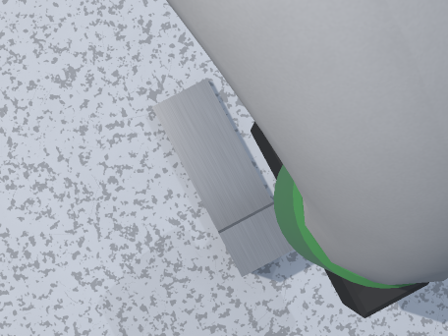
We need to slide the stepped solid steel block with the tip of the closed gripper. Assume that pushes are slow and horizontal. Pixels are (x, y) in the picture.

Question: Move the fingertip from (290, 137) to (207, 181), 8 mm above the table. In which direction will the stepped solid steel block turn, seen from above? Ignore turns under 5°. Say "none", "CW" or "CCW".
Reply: CCW

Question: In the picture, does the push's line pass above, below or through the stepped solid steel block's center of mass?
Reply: Above it

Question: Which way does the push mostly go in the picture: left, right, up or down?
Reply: left
